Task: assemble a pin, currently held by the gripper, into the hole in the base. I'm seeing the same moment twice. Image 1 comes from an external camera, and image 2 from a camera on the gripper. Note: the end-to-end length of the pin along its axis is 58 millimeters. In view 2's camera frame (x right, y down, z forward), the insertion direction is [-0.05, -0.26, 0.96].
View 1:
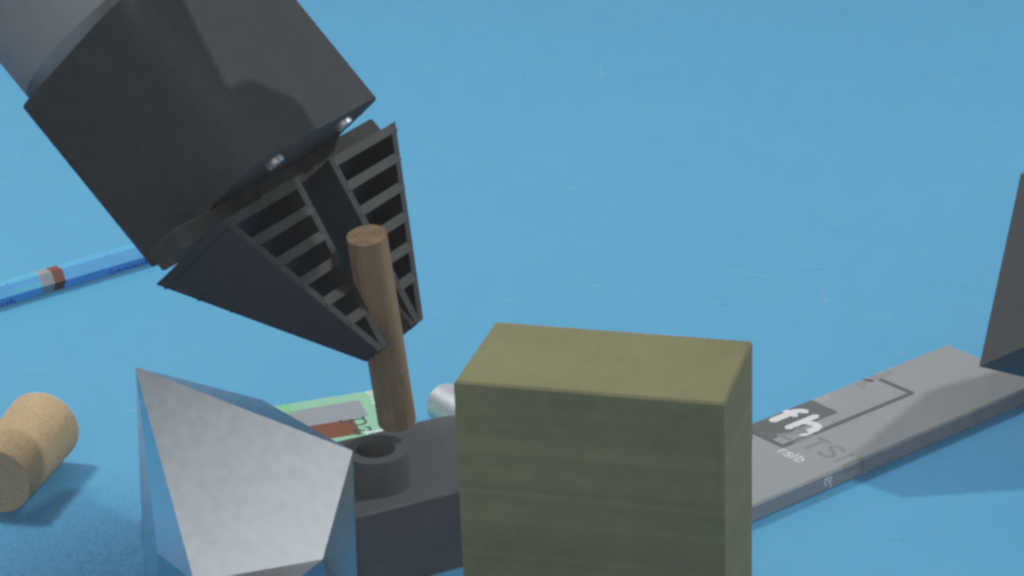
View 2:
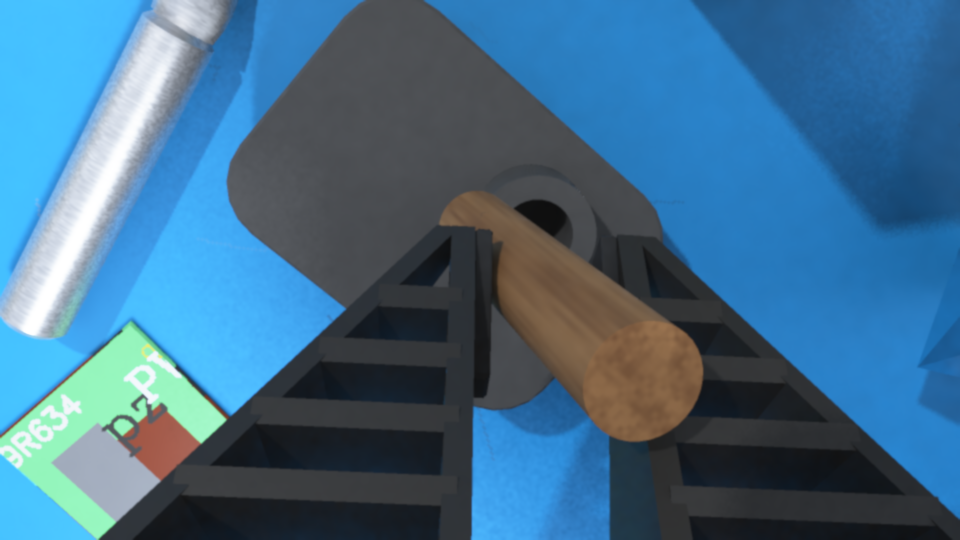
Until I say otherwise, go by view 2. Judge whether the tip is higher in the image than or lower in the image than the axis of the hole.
higher

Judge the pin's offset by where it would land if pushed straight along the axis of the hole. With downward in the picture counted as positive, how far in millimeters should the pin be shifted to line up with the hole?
+2 mm

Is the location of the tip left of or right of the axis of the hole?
left

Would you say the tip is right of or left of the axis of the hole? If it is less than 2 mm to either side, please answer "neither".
left

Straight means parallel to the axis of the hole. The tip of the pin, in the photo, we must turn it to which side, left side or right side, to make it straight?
right

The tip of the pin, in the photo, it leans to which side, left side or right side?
left

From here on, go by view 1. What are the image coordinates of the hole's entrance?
(375, 449)

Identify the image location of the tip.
(397, 420)

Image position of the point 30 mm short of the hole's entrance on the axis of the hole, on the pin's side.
(368, 345)

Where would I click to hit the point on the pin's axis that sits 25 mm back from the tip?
(384, 343)

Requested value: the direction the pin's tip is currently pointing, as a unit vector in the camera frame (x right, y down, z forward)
[0.11, 0.84, 0.53]

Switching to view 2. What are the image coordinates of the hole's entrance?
(536, 235)

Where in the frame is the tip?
(475, 227)

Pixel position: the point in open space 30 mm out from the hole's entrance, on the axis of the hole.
(566, 295)

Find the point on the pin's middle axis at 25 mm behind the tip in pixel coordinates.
(526, 274)

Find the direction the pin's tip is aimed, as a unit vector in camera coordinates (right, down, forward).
[-0.24, -0.26, 0.94]

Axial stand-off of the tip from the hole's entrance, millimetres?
5 mm

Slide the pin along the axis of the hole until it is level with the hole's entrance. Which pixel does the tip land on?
(474, 220)

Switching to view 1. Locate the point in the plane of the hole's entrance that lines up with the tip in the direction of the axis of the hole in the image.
(398, 436)

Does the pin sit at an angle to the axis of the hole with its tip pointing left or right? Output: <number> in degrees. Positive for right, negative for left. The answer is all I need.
5
